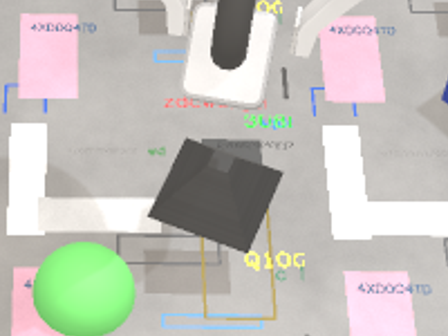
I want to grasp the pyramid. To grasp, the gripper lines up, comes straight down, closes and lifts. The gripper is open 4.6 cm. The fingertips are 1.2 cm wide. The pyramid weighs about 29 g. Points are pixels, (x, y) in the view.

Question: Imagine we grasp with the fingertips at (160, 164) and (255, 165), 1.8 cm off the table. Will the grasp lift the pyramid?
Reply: No.
